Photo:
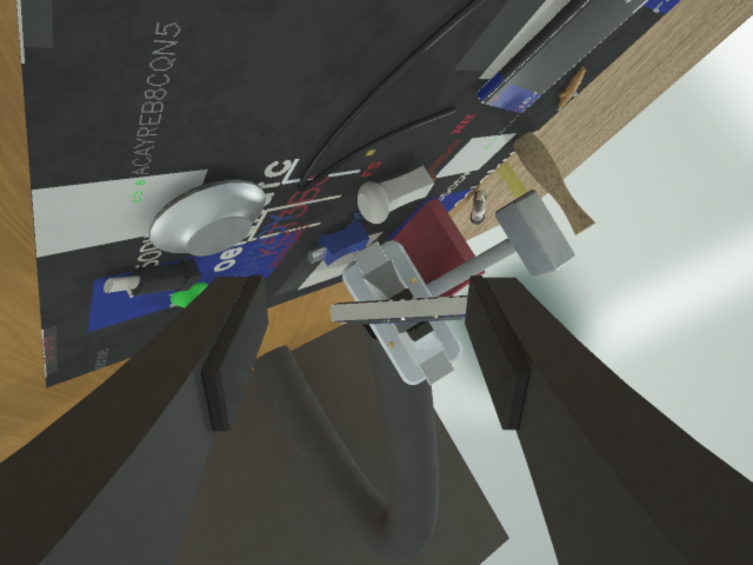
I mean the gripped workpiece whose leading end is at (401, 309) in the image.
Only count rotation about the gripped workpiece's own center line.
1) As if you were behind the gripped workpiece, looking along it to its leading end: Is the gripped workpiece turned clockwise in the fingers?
No

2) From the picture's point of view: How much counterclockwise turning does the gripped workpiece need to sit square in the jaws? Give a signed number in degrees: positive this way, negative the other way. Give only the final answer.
28

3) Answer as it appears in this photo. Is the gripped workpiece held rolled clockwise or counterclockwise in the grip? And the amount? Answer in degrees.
28° clockwise

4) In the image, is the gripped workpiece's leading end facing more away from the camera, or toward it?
Toward

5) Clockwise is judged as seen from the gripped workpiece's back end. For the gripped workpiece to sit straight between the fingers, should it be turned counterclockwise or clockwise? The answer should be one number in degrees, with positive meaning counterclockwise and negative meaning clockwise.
-28
